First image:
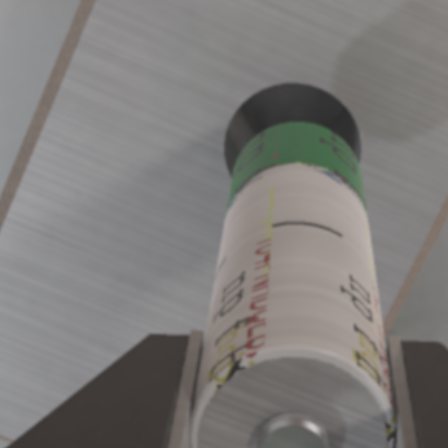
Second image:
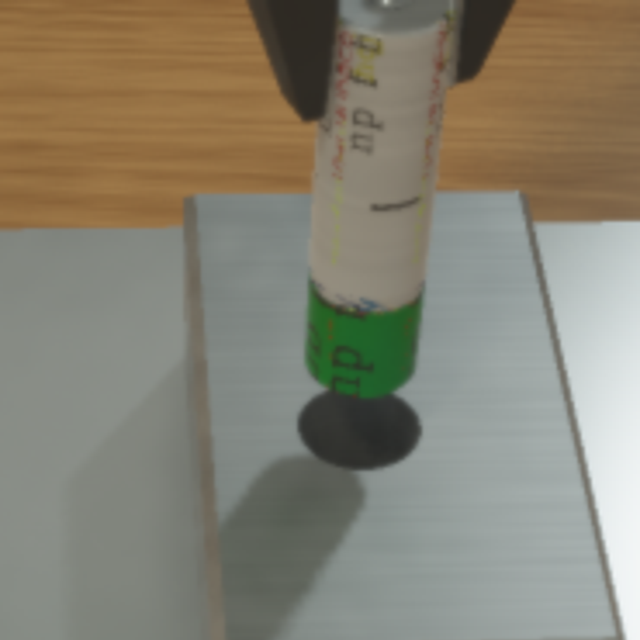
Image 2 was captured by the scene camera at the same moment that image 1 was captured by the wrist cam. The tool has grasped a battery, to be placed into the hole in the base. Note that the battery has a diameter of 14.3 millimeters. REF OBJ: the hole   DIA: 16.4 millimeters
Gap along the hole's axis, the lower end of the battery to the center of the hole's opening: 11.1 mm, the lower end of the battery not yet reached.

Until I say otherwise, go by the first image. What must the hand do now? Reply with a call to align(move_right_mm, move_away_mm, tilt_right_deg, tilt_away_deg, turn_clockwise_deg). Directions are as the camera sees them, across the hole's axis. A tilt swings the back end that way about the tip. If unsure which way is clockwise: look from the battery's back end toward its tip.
align(-0.6, -0.1, 0, 0, 0)
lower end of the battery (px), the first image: (297, 182)
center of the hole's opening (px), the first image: (292, 148)
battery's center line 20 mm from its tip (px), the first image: (296, 258)
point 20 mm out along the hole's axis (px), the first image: (290, 212)
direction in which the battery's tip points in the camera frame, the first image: [-0.02, -0.24, 0.97]
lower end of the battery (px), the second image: (360, 362)
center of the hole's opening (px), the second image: (359, 426)
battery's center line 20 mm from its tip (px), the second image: (370, 230)
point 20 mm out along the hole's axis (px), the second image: (369, 304)
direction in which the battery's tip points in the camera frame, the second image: [-0.04, 0.60, 0.80]
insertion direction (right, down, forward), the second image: [-0.04, 0.60, 0.80]
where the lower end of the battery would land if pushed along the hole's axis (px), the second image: (355, 427)
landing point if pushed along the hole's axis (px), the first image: (297, 149)
